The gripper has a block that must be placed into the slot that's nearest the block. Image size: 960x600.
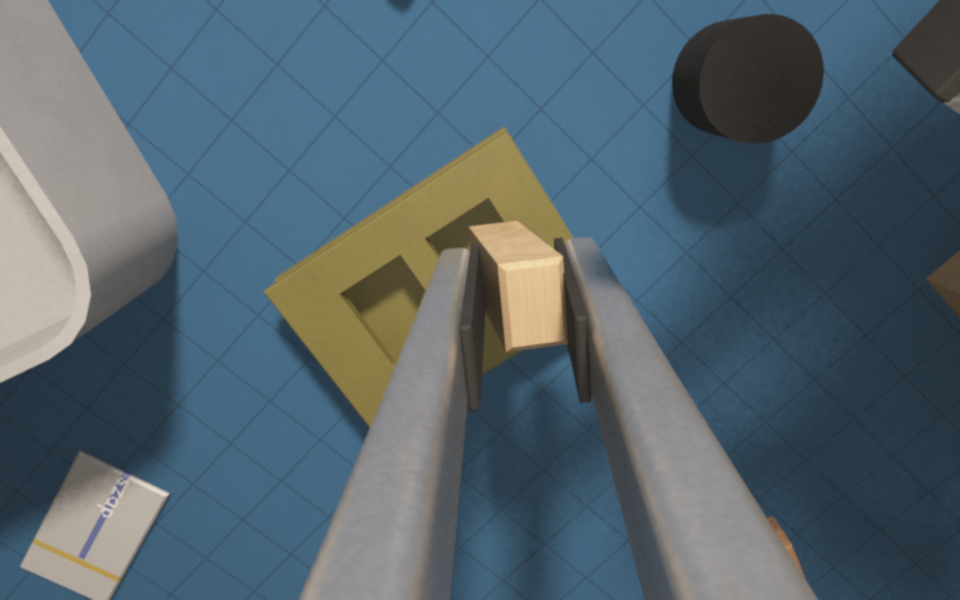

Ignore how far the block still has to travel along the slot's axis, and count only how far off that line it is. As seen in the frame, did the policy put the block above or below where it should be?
Above
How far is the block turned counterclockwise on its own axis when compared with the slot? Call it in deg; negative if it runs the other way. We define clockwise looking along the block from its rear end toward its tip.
-28
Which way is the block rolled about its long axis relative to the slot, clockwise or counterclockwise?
Clockwise
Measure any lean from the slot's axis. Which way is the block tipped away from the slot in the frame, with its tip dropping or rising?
dropping
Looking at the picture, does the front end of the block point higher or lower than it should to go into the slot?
lower
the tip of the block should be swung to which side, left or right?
right
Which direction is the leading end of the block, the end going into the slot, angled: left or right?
left
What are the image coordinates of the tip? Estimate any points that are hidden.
(495, 256)
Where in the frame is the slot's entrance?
(482, 256)
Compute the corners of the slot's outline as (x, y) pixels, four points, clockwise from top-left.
(424, 238), (488, 197), (538, 274), (476, 313)
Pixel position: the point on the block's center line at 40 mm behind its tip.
(531, 301)
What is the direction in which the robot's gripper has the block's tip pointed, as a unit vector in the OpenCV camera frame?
[-0.12, -0.24, 0.96]
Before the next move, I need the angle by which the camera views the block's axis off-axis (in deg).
13°
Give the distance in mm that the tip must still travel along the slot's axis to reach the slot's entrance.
Unclear from nearly end-on: roughly 0 to 17 mm. A side view would help.
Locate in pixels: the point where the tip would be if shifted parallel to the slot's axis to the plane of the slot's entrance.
(494, 251)
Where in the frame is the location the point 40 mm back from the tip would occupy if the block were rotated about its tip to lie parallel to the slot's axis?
(505, 319)
